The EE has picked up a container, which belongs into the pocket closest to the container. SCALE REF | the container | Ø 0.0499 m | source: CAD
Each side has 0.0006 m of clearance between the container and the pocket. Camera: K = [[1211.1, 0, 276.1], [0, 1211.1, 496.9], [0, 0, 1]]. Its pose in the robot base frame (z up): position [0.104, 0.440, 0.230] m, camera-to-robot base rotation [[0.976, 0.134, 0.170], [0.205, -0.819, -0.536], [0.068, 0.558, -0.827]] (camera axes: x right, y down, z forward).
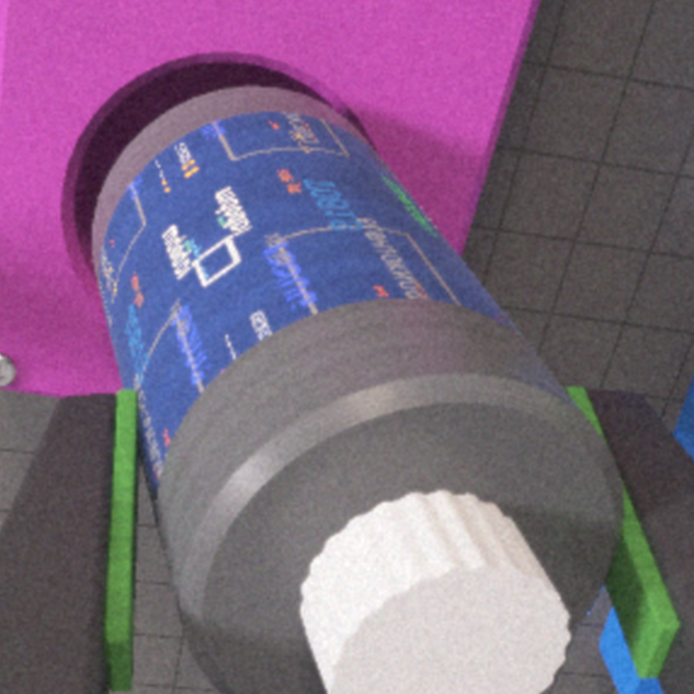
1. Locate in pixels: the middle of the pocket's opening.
(226, 220)

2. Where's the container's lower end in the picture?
(242, 234)

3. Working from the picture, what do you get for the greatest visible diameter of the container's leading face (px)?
278

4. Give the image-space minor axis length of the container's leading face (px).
252

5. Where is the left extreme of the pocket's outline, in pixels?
(75, 235)

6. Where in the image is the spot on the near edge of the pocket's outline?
(209, 65)

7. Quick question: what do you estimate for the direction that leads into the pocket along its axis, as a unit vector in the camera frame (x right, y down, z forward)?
[-0.07, -0.56, 0.83]

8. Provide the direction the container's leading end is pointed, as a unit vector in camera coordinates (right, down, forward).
[-0.22, -0.58, 0.78]

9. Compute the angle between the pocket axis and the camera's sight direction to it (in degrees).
21

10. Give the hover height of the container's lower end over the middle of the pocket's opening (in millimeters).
6

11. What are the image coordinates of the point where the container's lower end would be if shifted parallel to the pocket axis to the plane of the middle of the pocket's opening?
(241, 221)

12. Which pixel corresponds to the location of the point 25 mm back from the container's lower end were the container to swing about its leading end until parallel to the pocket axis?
(250, 298)

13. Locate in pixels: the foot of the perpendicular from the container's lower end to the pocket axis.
(227, 233)

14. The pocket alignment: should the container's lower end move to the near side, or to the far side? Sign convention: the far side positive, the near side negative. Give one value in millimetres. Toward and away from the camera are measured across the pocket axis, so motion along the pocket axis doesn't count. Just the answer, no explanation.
0

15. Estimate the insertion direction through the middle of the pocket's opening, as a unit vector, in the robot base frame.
[0.00, 0.00, -1.00]

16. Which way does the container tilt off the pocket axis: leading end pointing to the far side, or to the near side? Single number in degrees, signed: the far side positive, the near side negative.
-4

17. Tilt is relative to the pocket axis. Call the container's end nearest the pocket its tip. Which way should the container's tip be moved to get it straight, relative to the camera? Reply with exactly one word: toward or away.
away

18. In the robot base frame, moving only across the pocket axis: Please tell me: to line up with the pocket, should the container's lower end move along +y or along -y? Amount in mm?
0 mm

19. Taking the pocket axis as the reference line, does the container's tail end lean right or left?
right

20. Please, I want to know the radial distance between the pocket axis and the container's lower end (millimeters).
3
